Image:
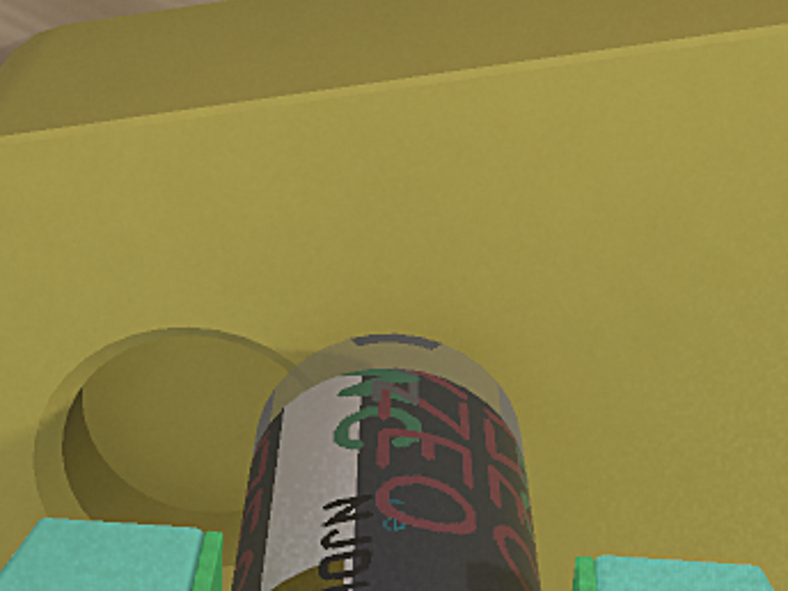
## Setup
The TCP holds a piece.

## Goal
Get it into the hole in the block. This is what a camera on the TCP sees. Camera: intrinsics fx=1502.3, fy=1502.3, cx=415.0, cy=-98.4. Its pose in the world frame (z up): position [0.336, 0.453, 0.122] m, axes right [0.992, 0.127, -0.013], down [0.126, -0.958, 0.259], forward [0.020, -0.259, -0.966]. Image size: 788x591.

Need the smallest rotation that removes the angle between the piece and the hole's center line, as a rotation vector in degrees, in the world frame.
[-1, -1, 0]
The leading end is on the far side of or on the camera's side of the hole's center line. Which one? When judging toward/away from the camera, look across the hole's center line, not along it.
camera's side
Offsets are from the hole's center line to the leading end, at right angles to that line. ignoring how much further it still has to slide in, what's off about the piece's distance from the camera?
it's too close
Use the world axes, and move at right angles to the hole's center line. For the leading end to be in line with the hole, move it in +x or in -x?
-x
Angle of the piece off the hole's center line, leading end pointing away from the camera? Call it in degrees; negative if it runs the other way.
-1
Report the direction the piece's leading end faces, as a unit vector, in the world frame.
[-0.02, 0.01, -1.00]
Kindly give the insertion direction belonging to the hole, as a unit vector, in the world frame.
[0.00, 0.00, -1.00]
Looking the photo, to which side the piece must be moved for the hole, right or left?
Left
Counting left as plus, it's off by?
-15 mm
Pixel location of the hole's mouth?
(192, 469)
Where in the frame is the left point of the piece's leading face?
(284, 422)
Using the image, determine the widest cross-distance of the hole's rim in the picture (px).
272 px
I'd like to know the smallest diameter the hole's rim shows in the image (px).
233 px
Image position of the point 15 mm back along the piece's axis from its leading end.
(386, 571)
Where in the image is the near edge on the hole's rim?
(208, 350)
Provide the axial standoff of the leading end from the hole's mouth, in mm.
3 mm
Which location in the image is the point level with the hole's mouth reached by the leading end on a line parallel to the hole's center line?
(389, 413)
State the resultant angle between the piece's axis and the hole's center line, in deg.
1 deg
